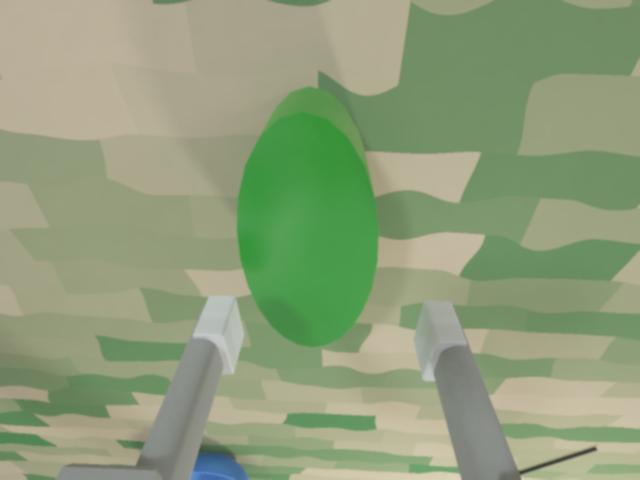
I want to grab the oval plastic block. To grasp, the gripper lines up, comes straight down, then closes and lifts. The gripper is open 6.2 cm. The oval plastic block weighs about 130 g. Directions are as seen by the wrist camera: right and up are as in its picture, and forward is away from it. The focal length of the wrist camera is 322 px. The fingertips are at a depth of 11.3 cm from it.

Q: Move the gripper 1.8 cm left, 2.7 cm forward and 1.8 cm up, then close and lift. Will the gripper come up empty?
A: Yes

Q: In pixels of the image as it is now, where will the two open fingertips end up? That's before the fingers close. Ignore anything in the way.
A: [213, 261] and [356, 264]
